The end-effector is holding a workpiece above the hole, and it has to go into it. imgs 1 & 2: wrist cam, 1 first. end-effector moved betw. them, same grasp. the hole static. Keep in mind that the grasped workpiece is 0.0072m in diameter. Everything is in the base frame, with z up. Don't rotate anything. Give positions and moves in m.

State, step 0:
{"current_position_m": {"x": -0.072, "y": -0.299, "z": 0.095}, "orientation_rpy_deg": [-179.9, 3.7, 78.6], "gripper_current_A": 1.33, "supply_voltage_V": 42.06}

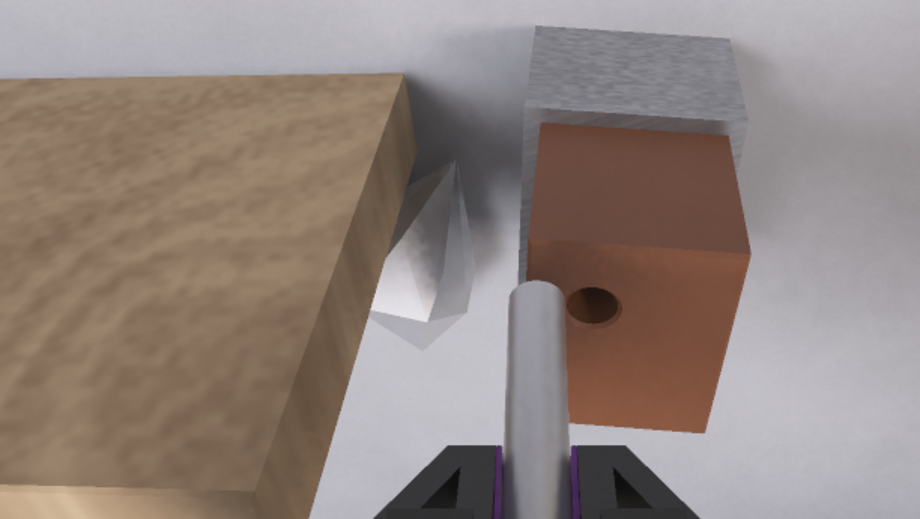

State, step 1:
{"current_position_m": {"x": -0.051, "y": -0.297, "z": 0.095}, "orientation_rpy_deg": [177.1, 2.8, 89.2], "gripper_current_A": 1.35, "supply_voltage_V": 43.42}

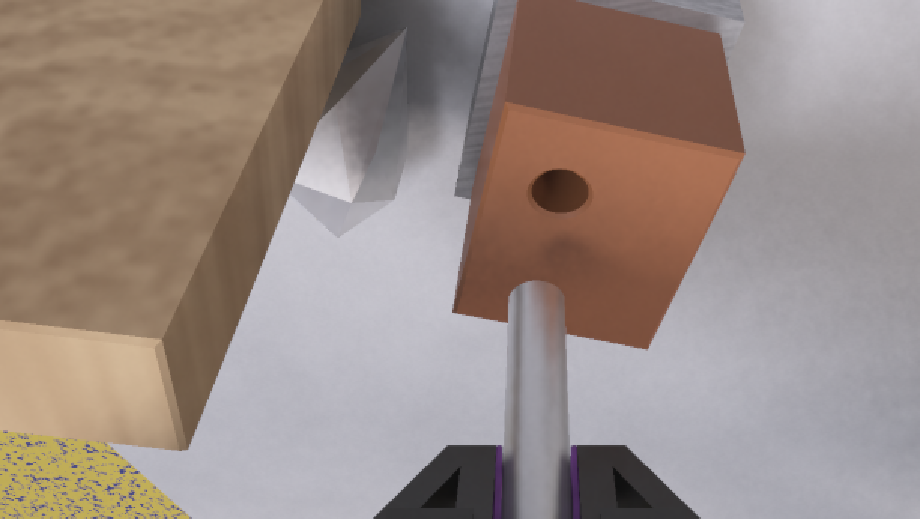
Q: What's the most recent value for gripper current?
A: 1.35 A
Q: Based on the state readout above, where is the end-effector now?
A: {"x": -0.051, "y": -0.297, "z": 0.095}
